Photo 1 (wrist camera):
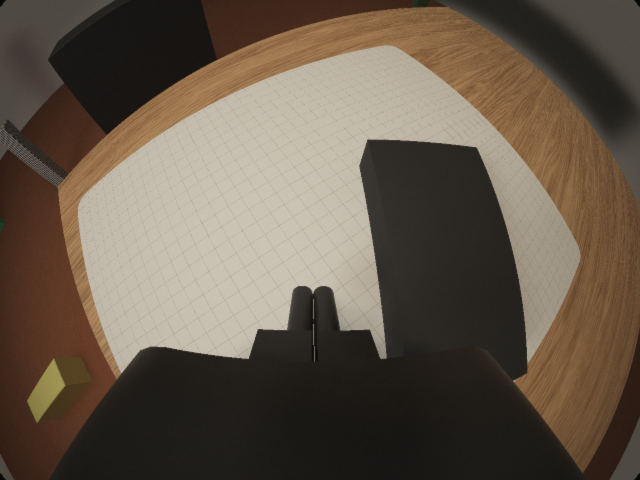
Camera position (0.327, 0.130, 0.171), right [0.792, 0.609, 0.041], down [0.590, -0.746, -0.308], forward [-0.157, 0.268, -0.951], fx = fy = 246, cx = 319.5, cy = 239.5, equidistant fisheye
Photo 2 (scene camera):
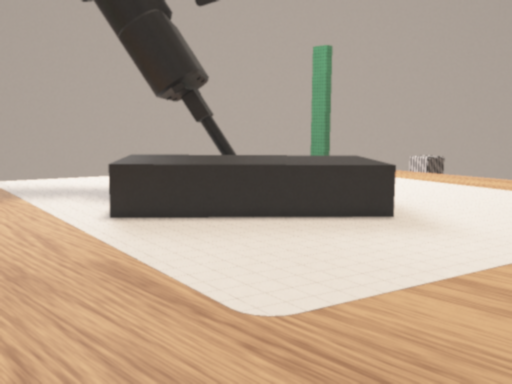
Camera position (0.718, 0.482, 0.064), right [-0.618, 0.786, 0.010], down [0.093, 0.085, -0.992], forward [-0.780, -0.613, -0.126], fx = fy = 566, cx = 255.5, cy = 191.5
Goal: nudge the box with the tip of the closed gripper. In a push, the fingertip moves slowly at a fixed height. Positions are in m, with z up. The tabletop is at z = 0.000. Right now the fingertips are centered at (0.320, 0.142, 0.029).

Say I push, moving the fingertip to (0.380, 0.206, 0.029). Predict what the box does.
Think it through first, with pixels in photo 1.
The push goes from (312, 294) to (444, 267).
In photo 1, it goes mostly right.
The center of mass is at (450, 264). Projected to the push's height, it's at (458, 261).
The push's line passes through the center of mass.
Pushing right, through the center of mass, slides it with almost no turn.
Answer: It slides along with almost no turn.

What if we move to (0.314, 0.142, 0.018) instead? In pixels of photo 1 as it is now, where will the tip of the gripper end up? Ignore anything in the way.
(304, 289)
